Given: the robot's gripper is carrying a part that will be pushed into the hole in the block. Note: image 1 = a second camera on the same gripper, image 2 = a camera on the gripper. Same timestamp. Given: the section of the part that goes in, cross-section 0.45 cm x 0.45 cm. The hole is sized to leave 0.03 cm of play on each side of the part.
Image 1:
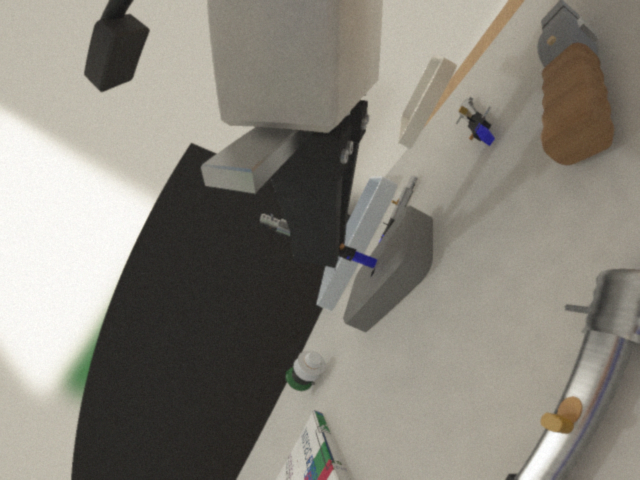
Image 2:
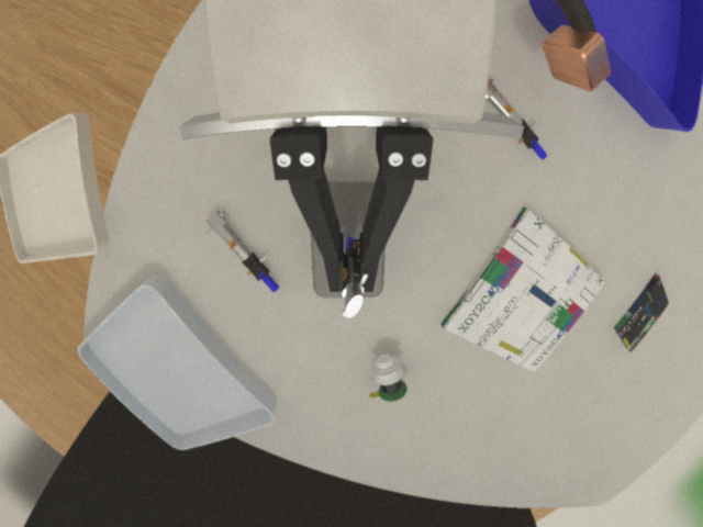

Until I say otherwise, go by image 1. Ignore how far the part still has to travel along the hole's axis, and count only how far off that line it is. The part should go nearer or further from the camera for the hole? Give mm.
Nearer, 1.8 mm.
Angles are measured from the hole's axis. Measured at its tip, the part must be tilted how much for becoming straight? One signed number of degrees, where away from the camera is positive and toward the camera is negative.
+3°
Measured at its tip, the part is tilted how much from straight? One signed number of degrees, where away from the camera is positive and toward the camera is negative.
-3°
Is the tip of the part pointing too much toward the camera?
Yes
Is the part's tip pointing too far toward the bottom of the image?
No
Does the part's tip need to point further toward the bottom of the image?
Yes
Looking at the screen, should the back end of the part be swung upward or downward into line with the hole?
upward
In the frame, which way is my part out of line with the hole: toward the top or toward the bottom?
top
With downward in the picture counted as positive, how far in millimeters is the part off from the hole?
-4.9 mm
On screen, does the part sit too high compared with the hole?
Yes
